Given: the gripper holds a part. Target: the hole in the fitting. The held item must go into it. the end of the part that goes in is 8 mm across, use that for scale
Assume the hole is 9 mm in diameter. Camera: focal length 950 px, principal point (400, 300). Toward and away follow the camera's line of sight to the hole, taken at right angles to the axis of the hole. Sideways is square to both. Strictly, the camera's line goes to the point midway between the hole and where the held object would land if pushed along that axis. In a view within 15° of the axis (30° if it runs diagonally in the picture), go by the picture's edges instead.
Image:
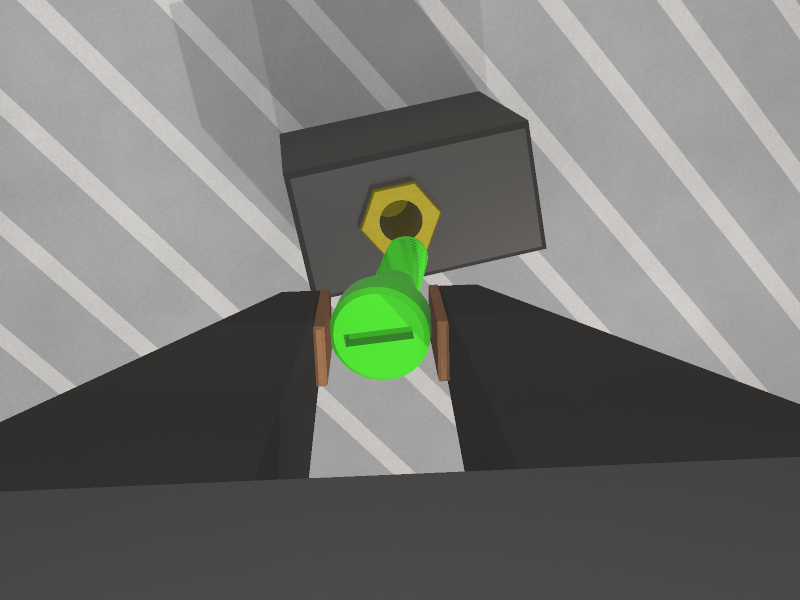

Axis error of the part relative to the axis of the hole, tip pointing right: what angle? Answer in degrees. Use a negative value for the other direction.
+14
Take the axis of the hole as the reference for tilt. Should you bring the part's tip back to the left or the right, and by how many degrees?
The left, 14°
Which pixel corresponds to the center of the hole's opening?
(401, 221)
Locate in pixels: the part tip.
(407, 255)
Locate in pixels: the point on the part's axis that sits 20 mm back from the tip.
(392, 296)
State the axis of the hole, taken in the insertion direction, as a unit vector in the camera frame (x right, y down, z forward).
[-0.13, -0.33, 0.93]
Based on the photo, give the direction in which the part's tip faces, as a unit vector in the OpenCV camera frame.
[0.12, -0.37, 0.92]
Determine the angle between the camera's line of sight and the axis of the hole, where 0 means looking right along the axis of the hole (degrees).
17
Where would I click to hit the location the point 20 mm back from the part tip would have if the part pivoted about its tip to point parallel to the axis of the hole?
(424, 291)
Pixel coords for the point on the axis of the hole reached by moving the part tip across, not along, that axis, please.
(419, 255)
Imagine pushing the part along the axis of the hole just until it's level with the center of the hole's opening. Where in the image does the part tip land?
(390, 222)
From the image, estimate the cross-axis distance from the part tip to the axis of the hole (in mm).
2.2
